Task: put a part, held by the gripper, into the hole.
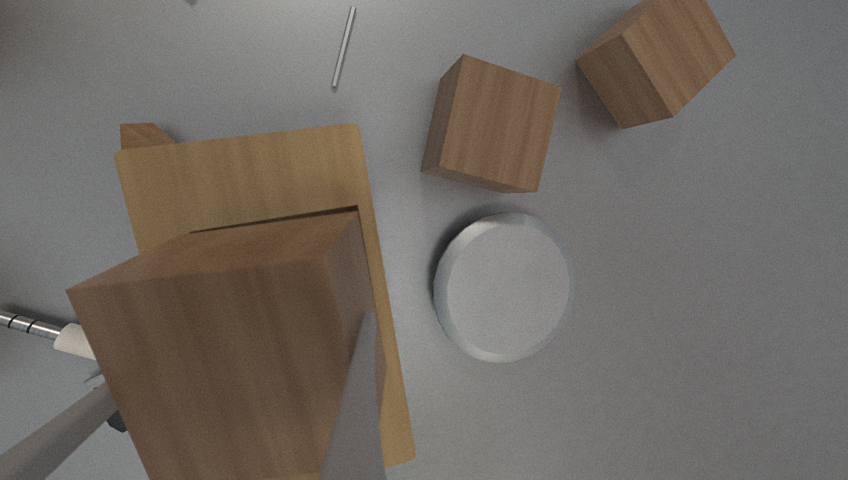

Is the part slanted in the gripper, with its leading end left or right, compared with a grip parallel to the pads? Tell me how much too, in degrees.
0°
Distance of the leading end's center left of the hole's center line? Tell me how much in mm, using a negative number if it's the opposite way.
0
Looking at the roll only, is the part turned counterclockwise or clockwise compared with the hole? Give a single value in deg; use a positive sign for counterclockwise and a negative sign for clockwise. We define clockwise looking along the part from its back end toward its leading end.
0
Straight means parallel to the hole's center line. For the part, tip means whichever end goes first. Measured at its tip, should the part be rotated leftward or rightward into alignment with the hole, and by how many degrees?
Leftward, 13°
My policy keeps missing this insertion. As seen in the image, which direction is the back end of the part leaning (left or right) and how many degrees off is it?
Left, 13 degrees
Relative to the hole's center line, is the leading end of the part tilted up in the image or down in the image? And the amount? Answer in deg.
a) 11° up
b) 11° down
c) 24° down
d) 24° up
a
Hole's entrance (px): (293, 295)
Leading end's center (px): (289, 304)
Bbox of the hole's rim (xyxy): [189, 204, 383, 388]
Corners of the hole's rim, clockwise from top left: (189, 231), (357, 204), (383, 350), (226, 388)
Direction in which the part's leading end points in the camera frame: [-0.01, -0.30, 0.96]
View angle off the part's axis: 32°
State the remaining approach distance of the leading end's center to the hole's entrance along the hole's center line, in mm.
Hard to tell from nearly end-on: about 6 to 22 mm. A side view would settle it.
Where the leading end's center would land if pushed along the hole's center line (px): (293, 295)
